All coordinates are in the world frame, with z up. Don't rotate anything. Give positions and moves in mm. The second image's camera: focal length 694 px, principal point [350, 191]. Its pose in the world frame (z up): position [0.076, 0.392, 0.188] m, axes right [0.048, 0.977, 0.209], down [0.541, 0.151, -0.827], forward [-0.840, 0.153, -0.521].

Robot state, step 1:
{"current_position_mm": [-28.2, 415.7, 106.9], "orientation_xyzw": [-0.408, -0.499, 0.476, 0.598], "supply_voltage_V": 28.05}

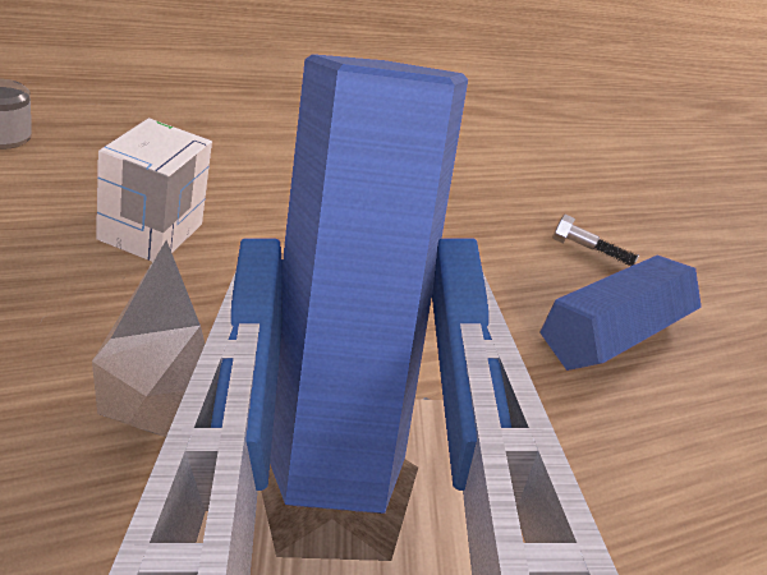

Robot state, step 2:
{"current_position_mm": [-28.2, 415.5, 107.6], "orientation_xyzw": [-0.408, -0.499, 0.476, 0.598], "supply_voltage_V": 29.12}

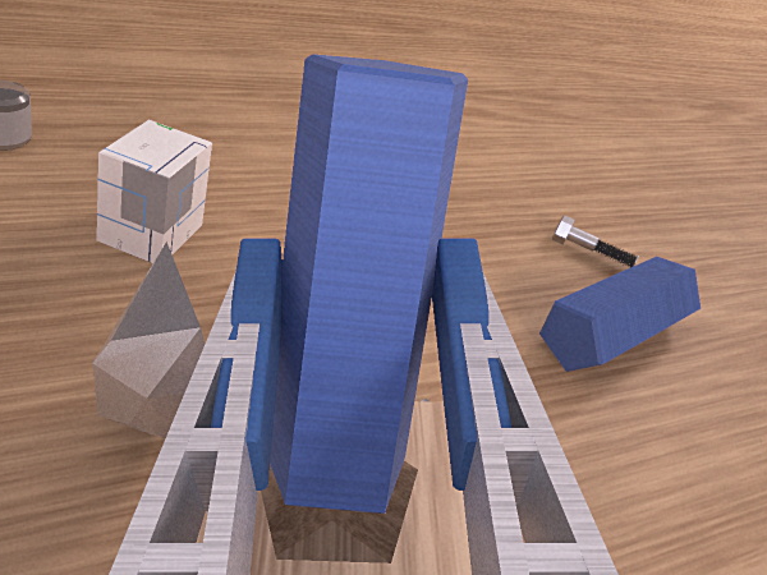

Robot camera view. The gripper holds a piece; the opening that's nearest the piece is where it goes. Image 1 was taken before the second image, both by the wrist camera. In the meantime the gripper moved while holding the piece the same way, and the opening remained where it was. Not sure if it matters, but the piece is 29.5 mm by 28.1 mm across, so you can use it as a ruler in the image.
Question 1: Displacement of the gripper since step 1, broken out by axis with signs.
[0.0, -0.2, 0.7]
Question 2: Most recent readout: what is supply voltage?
29.12 V
